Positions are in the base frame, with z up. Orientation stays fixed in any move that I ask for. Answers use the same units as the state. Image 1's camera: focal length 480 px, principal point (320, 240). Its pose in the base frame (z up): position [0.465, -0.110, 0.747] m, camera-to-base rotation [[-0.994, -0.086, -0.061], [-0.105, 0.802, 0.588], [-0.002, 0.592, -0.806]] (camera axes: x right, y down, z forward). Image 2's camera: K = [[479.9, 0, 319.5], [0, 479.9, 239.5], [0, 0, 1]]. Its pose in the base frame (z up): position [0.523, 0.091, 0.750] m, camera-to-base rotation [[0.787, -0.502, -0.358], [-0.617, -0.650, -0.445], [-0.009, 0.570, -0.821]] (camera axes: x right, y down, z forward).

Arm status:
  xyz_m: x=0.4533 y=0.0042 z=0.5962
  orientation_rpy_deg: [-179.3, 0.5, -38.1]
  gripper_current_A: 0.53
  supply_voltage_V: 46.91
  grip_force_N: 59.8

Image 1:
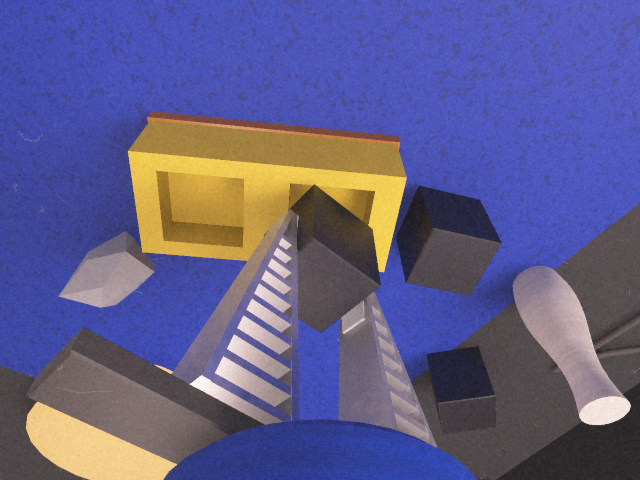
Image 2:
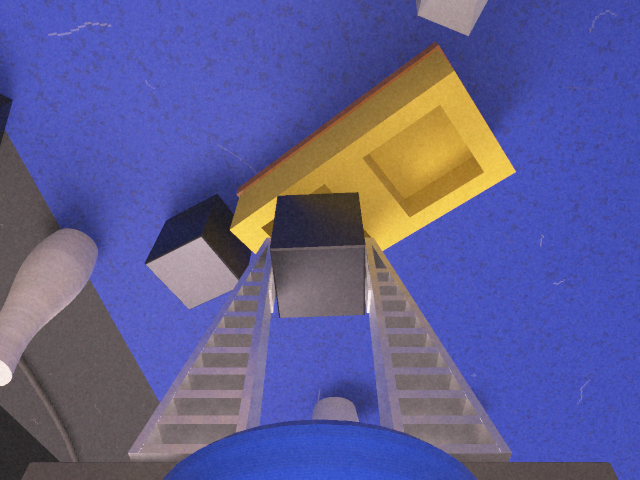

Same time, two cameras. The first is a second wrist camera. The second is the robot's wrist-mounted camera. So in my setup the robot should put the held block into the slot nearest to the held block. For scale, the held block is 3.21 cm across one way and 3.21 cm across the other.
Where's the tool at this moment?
x=0.4533 y=0.0042 z=0.5962
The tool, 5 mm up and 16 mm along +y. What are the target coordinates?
x=0.4533 y=0.0202 z=0.6012
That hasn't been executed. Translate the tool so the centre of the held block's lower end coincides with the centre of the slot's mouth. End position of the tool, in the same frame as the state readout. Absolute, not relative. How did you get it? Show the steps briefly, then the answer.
Now at x=0.4533 y=0.0042 z=0.5962
Move by x=-0.0038 y=-0.0033 z=-0.0021
x: 0.4533 - 0.0038 = 0.4495
y: 0.0042 - 0.0033 = 0.0009
z: 0.5962 - 0.0021 = 0.5941
=> x=0.4495 y=0.0009 z=0.5941
